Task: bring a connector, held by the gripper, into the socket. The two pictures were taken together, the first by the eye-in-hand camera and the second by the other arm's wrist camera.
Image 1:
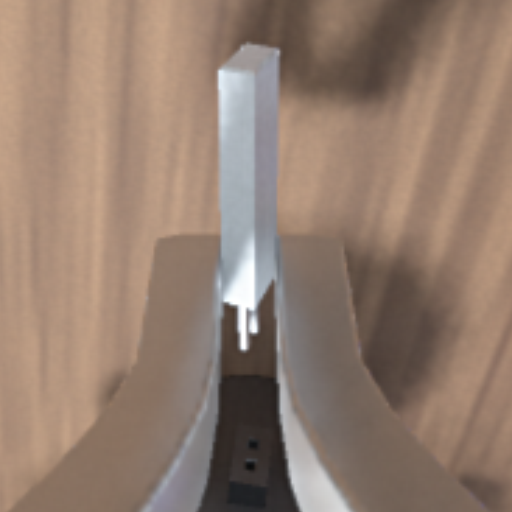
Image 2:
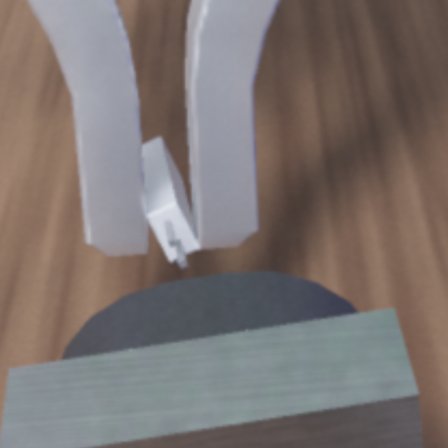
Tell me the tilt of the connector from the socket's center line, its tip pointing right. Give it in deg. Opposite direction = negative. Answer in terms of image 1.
5

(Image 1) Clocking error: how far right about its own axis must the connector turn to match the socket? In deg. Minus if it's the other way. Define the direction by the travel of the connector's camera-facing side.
15

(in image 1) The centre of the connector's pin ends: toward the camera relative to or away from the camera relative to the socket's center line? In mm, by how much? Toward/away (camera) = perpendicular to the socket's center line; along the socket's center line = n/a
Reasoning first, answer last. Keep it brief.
Image 1: tip at (249, 338), socket at (252, 454)
Image 2: tip at (177, 253), socket at (201, 384)
Let g be the gap along the axis, d the offset away from image 1's camera, and s the offset to the right in image 1
s ≈ -1.5 mm
In image 1 it looks 10.4 mm out along the axis: 0.51 g + 0.86 d + 0.01 s = 10.4
In image 2 it looks 13.6 mm out along the axis: 0.64 g - 0.77 d + 0.06 s = 13.6
Solving: g = 21.0 mm, d = -0.3 mm
Answer: Toward, 0.3 mm

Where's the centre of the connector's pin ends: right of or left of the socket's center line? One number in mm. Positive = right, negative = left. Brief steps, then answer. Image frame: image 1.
Tip at (249, 338), socket at (252, 454)
Gap along the axis ≈ 20.9 mm
Pushed straight in, it lands at (238, 456)
Its miss has a component of 13.4 px left
Scale that way ≈ 8.69 px/mm
Offset = 13.4 / 8.69 = 1.5 mm
Answer: -1.5

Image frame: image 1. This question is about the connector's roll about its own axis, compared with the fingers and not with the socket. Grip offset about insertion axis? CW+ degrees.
+22°

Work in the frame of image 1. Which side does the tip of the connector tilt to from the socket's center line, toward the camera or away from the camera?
Toward

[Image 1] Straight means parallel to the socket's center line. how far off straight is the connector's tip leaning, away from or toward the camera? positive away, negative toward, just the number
-12°
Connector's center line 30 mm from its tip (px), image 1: (249, 74)
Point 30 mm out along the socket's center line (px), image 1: (271, 276)
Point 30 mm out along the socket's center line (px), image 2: (190, 210)
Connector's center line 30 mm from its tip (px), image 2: (159, 166)
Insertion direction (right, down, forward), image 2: [0.10, 0.57, -0.81]
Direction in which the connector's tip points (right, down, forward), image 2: [0.16, 0.39, -0.91]
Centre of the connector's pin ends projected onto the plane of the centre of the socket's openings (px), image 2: (184, 382)

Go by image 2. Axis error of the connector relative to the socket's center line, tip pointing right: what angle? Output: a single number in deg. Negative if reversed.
4

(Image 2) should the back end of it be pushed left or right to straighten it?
right
